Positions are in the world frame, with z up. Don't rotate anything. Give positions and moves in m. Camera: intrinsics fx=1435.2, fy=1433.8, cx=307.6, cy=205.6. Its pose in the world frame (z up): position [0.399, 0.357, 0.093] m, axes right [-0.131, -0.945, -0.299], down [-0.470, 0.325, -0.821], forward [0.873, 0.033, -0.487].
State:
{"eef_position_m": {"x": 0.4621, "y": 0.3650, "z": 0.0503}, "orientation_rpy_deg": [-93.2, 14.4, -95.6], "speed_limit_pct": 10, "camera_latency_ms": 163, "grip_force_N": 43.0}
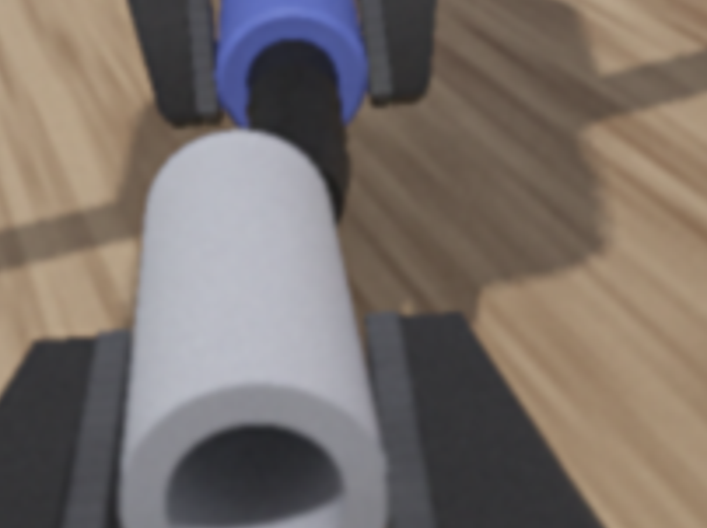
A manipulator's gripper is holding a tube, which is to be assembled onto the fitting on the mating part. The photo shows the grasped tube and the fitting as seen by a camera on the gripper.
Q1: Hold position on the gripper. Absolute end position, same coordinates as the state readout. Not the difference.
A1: {"x": 0.4621, "y": 0.3650, "z": 0.0503}
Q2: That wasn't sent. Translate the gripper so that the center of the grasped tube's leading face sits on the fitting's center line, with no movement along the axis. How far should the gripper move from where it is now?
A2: {"x": -0.0004, "y": -0.0035, "z": -0.0025}
